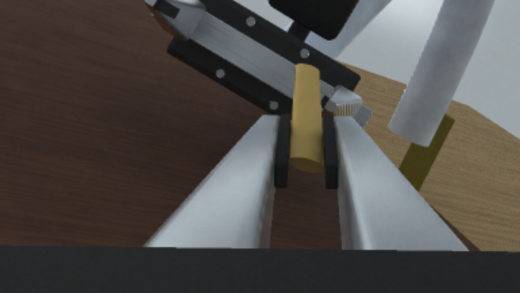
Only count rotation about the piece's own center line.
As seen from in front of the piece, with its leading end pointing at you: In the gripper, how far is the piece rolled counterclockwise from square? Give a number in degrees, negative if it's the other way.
14.9

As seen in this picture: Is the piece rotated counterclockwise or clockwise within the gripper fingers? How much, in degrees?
clockwise, 14.9 degrees
